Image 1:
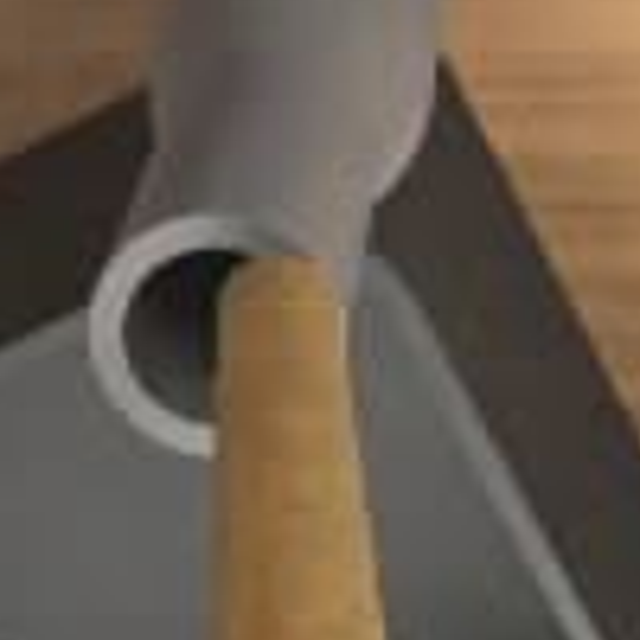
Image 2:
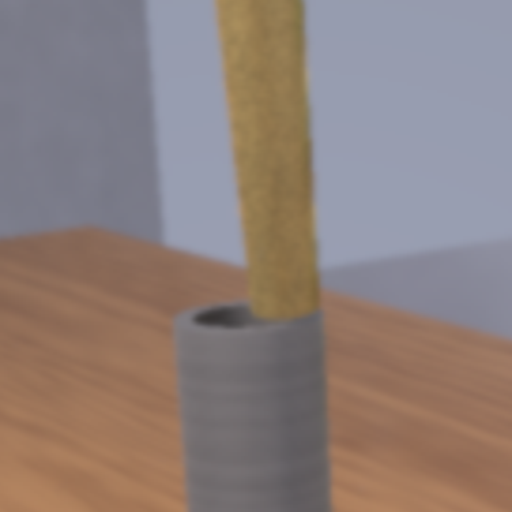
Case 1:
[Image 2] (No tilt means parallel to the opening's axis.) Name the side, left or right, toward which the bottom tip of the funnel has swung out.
right

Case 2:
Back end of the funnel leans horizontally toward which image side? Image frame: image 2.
Left

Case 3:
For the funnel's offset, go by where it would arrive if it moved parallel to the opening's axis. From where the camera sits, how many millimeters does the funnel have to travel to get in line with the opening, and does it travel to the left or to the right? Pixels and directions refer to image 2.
4.3 mm, to the left

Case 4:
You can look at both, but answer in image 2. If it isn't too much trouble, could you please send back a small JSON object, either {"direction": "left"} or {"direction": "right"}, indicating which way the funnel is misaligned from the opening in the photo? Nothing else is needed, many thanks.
{"direction": "right"}

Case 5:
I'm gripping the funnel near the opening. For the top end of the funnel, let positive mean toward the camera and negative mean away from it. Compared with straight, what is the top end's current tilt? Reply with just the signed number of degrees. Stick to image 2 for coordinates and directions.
8

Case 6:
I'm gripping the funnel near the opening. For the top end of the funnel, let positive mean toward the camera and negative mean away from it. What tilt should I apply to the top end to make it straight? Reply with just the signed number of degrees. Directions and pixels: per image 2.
-8

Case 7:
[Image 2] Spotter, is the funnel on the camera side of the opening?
Yes

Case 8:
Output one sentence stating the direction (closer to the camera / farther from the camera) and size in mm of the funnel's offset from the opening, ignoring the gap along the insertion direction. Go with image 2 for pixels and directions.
The funnel is 2.5 mm closer to the camera.

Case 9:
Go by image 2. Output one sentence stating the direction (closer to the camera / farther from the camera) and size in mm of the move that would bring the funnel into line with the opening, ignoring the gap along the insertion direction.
Move it 2.5 mm farther from the camera.
